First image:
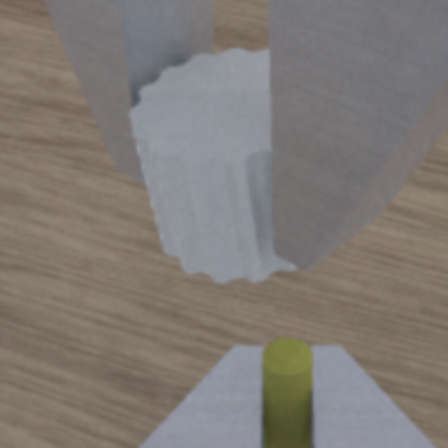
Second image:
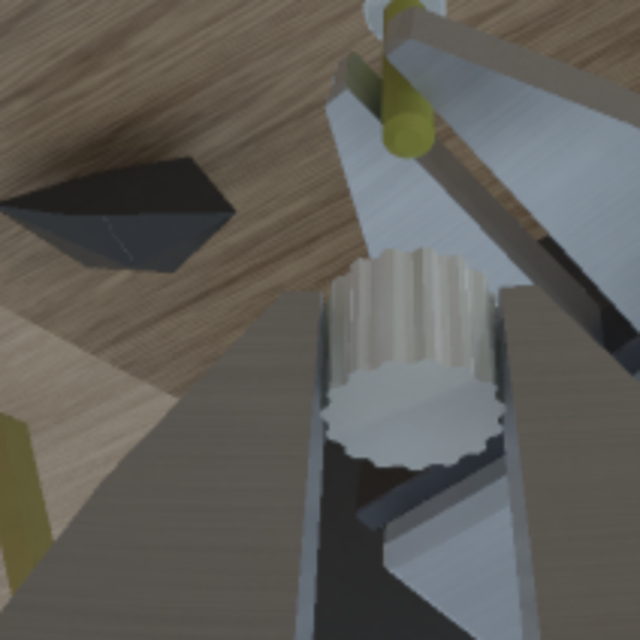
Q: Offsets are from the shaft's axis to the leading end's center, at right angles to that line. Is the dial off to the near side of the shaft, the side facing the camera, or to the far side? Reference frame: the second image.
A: far
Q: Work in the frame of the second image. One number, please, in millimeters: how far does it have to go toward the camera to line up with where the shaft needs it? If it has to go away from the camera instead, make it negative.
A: +8 mm
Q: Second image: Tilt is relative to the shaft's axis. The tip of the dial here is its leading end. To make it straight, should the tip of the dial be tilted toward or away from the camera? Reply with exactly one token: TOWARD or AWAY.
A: AWAY
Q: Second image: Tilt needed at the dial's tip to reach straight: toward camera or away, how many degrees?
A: Away, 8.5°
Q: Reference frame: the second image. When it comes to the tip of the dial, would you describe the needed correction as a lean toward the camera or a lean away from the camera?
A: Away
